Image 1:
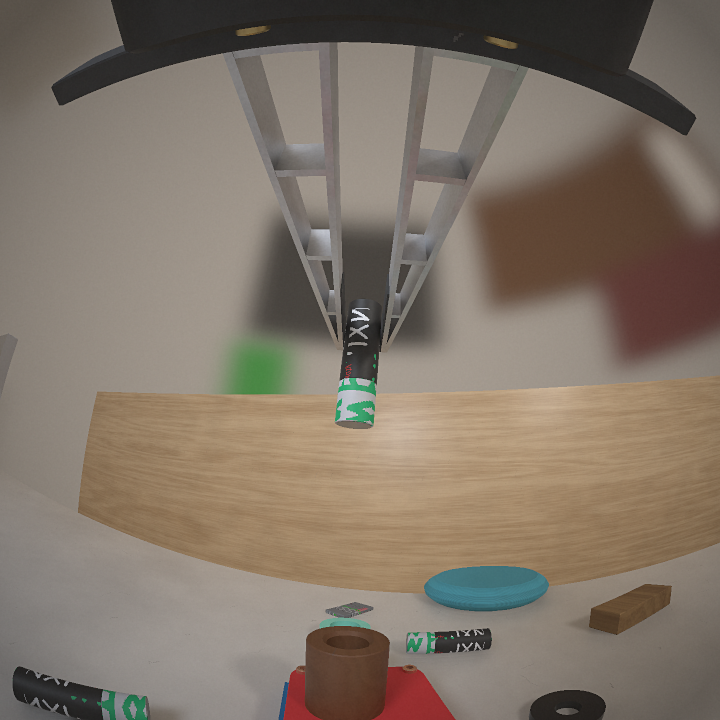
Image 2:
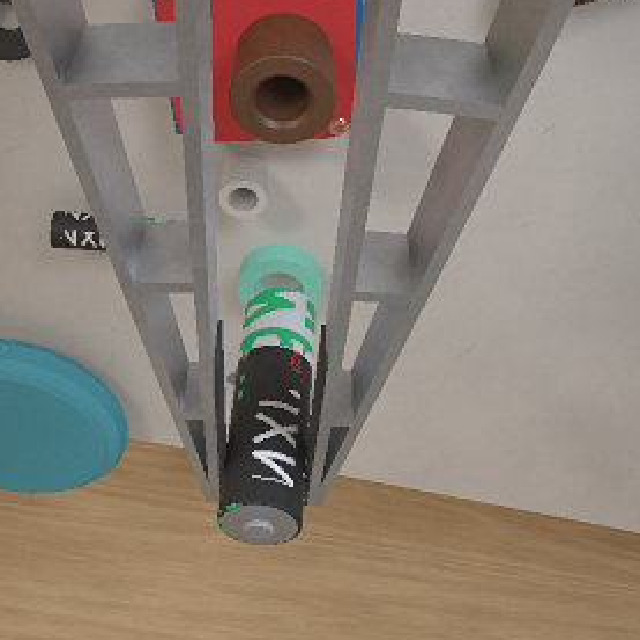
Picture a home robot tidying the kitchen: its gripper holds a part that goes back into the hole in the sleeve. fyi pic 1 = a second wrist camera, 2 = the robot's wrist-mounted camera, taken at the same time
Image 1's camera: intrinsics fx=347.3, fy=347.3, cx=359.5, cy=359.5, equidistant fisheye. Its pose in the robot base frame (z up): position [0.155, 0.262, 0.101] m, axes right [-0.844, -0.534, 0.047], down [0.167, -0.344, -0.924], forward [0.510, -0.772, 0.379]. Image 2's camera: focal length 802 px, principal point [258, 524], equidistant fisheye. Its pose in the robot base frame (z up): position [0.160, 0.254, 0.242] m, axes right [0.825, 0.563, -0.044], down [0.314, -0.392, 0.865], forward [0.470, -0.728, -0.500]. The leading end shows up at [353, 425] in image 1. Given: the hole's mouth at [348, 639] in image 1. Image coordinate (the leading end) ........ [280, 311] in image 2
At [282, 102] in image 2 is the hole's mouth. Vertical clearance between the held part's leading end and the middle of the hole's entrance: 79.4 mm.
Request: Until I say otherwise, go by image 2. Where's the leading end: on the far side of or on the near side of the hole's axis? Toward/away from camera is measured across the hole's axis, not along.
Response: far side

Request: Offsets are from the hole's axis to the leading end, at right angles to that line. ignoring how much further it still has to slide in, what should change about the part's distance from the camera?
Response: make it closer

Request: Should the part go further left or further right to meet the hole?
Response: left

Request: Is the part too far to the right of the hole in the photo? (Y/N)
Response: Y

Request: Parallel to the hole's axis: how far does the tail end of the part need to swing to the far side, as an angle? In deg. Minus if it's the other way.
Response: 0
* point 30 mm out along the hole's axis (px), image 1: [352, 562]
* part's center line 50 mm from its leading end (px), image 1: [365, 307]
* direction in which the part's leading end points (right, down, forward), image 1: [-0.09, 0.92, -0.38]
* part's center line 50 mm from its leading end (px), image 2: [259, 526]
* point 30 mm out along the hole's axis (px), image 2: [279, 162]
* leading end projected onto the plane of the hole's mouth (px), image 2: [288, 111]
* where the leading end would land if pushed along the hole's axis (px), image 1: [343, 636]
